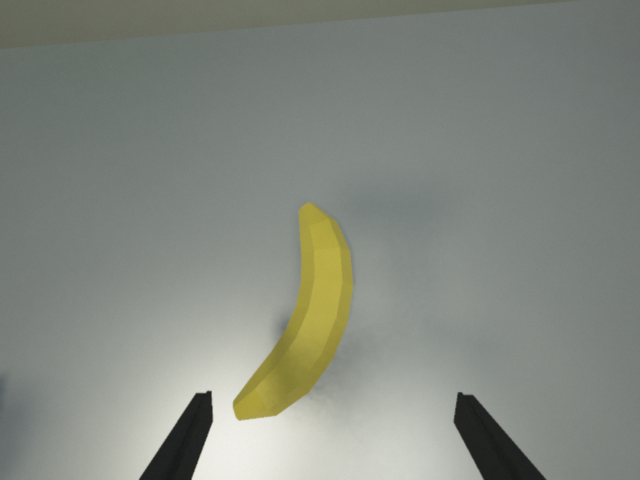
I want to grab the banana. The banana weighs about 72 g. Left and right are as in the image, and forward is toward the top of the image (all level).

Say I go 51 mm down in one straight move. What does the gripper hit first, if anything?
Nothing
